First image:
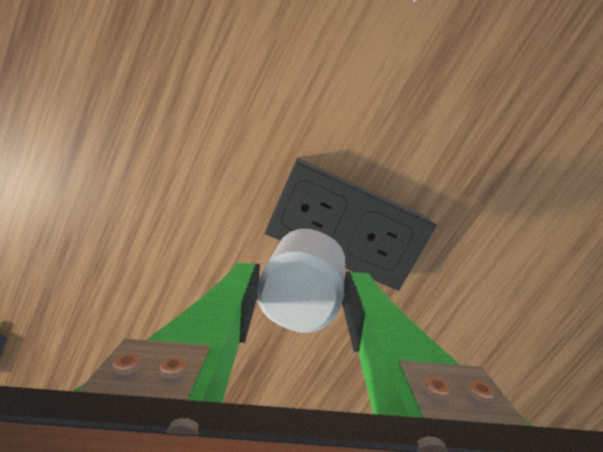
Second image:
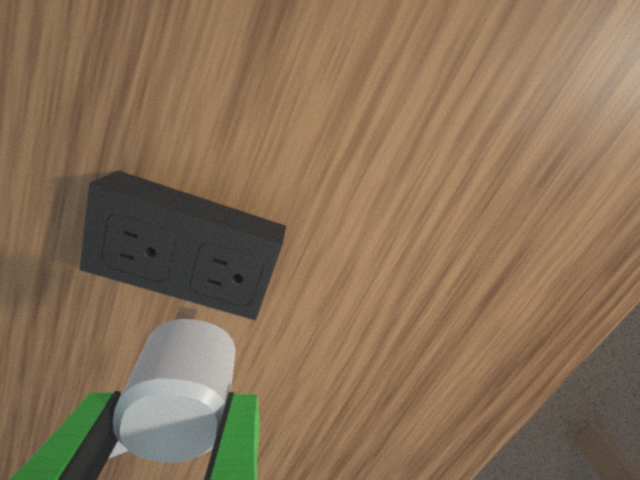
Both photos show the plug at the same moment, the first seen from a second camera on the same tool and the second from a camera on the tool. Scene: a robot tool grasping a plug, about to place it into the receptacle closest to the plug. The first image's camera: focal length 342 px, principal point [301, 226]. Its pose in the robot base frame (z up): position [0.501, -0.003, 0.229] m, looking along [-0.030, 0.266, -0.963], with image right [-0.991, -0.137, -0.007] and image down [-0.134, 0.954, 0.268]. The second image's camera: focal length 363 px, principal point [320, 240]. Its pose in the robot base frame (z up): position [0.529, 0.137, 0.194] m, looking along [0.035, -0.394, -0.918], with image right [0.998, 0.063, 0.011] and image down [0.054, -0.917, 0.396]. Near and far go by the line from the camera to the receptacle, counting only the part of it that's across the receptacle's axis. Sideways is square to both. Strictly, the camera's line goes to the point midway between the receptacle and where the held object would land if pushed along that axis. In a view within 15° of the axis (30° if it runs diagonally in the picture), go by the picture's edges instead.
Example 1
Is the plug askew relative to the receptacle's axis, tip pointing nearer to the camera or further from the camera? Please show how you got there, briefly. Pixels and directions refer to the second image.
If it were straight, the plug would be seen about 40° from end-on
It's seen about 36° from end-on
Its rear end leans 40 - 36 = 4° nearer to the camera, so its tip points further from the camera
=> further
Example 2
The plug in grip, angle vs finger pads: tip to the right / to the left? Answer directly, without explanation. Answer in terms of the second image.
left
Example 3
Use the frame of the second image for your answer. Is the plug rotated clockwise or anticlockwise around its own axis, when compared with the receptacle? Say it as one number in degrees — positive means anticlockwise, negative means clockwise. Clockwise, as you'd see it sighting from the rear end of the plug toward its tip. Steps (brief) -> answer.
Across its tip, its midline runs from [176, 321] to [220, 329]
Matched to the receptacle, that would run from [177, 321] to [220, 329]
So it's rolled about 2° anticlockwise
=> 2
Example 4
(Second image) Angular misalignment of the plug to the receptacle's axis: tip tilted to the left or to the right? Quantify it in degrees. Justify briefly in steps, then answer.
Tip at [199, 325]
30 mm back along its center line: [182, 383]
If it were straight, that would be at [170, 385]
The difference has a component of 10.3 px to the right
At about 3.33 px/mm, that's 10.3 / 3.33 = 3.1 mm
Its rear end leans asin(3.1 / 30) = 6° that way, so its tip points to the left
=> left, 6 degrees
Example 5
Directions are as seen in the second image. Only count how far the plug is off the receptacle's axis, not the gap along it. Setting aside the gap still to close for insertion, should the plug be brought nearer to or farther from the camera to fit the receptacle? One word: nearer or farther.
farther
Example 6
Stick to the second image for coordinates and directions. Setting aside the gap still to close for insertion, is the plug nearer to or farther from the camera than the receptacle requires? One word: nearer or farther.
nearer
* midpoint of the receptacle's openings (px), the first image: [314, 212]
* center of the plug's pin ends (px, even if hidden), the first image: [312, 249]
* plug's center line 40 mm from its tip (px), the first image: [301, 287]
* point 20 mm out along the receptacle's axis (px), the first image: [315, 220]
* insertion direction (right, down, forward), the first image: [0.01, -0.27, 0.96]
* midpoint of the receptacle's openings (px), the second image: [226, 275]
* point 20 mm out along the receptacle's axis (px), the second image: [216, 296]
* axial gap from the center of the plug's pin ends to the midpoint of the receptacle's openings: 50.2 mm
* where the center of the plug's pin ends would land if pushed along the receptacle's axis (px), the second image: [228, 265]
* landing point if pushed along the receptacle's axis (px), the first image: [310, 221]
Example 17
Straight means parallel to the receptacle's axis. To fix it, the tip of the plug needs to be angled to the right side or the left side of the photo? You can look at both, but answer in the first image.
It needs to be angled to the left side.
